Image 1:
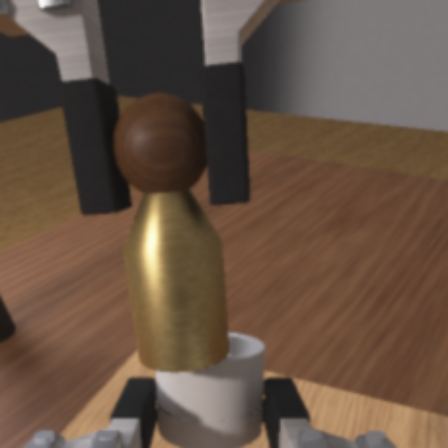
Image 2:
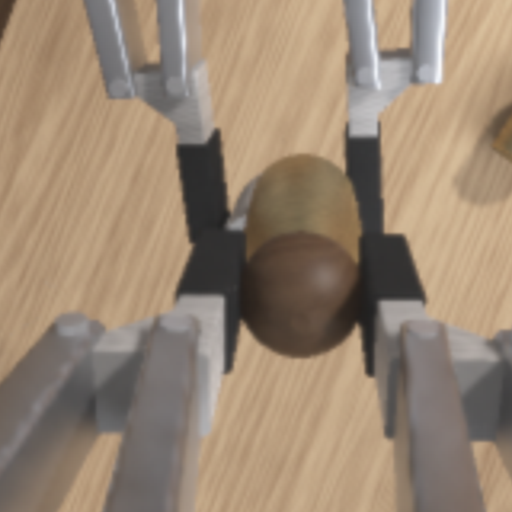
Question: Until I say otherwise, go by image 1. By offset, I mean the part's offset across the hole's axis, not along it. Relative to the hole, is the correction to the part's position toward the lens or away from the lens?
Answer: Away from the lens

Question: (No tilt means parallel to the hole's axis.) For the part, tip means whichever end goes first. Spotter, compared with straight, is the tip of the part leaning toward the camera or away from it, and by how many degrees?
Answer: Away from the camera, 5°

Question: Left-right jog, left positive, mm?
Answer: -7.8 mm

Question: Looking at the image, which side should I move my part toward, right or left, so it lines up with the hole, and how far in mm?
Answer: Right, 7.8 mm

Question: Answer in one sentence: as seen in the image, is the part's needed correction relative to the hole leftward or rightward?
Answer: Its needed correction is rightward.

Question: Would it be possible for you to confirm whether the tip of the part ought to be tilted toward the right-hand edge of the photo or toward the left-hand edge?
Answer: It ought to be tilted toward the left-hand edge.
